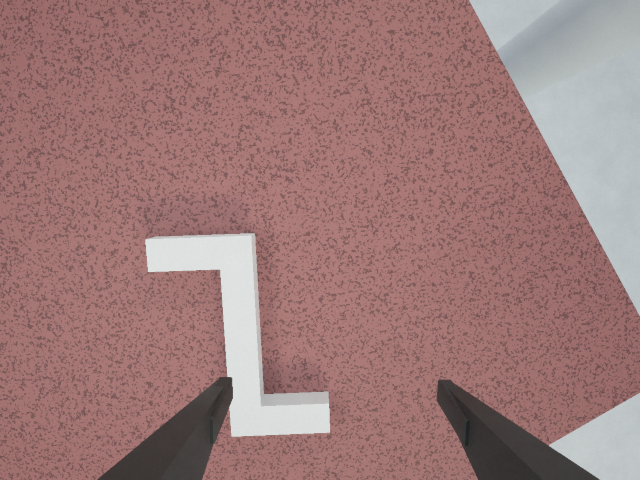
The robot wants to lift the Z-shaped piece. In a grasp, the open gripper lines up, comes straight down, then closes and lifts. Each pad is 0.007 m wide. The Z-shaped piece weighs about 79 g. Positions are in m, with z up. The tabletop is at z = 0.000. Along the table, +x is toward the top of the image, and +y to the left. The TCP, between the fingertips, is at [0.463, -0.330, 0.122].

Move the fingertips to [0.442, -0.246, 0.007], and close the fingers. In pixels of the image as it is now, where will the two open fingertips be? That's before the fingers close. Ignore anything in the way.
[152, 332] and [267, 334]

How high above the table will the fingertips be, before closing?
0.007 m

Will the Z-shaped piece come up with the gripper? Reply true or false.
true

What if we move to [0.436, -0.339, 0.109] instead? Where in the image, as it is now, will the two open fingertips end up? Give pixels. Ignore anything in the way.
[262, 429] and [446, 431]

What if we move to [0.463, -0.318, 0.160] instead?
[166, 454] and [440, 456]

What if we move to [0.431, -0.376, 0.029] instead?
[334, 359] and [458, 361]

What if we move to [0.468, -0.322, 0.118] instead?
[215, 370] and [415, 372]

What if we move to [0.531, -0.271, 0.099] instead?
[105, 215] and [294, 218]

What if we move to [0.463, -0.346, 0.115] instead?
[274, 379] and [469, 381]

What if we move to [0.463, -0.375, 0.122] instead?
[345, 387] and [547, 389]

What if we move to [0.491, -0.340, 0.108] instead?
[261, 308] and [451, 310]
